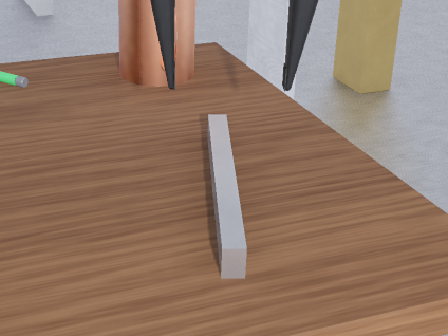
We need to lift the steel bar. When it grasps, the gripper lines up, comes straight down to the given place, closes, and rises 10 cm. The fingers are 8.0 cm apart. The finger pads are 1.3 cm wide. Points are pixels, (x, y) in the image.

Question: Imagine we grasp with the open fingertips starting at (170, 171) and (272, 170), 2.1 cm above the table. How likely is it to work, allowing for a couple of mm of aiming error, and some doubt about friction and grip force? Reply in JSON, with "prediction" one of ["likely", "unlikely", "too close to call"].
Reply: {"prediction": "too close to call"}
